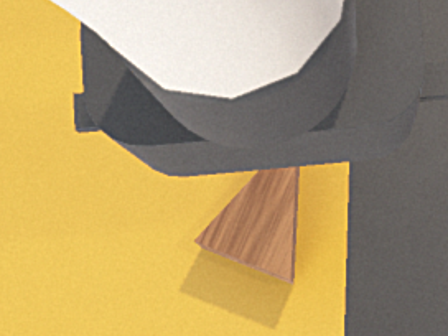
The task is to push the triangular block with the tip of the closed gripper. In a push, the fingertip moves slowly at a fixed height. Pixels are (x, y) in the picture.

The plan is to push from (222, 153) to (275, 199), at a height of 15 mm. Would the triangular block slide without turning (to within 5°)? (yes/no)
no
